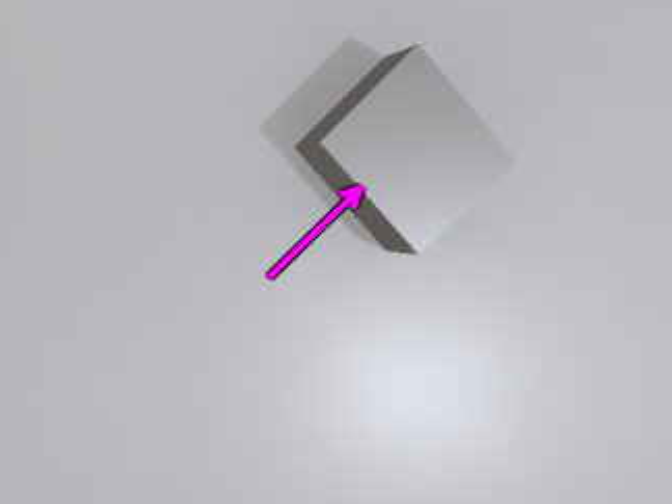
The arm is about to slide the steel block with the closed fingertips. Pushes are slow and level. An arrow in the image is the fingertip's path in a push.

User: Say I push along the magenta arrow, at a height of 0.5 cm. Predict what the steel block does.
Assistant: It slides along with almost no turn.
